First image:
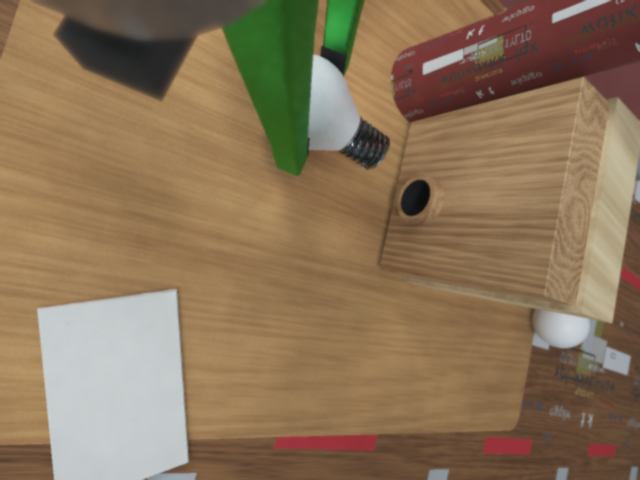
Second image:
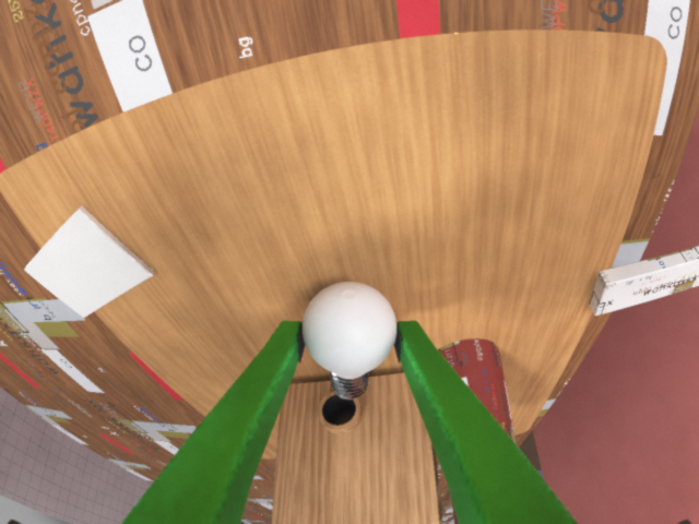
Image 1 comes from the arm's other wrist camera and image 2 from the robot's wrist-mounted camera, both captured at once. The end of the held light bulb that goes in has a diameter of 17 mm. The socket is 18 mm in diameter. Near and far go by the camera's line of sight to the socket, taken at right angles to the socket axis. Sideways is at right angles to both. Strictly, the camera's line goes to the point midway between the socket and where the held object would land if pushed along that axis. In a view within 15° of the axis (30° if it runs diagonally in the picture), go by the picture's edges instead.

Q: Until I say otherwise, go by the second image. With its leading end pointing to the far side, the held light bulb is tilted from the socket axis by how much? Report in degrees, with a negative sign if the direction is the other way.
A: -2
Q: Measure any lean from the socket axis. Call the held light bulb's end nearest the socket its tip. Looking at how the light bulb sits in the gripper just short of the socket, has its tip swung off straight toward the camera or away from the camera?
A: Its tip has swung 2° toward the camera.
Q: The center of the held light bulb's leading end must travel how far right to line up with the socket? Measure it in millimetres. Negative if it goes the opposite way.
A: -9.9
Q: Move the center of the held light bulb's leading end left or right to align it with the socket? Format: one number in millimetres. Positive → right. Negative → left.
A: -9.9
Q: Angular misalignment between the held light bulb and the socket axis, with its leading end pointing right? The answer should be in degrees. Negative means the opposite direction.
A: -13
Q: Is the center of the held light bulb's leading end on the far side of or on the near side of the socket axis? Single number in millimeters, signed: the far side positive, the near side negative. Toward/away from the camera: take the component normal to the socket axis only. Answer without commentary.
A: -4.8
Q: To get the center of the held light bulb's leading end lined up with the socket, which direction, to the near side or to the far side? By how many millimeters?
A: far side, 4.8 mm
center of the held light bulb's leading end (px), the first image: (377, 153)
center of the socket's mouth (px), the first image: (415, 197)
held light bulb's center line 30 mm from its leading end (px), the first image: (321, 114)
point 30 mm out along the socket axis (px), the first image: (367, 176)
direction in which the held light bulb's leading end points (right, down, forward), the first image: [0.80, 0.43, 0.42]
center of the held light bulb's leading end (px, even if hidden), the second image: (349, 384)
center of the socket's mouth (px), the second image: (338, 409)
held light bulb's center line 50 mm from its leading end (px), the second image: (349, 305)
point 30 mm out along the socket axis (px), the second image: (324, 383)
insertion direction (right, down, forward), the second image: [0.19, 0.69, 0.69]
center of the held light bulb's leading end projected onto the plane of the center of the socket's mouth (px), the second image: (360, 408)
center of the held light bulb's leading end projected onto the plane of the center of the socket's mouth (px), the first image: (420, 175)
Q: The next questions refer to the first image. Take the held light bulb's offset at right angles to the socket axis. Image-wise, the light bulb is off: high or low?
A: High
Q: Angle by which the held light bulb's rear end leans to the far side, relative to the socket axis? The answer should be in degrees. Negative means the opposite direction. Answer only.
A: 11
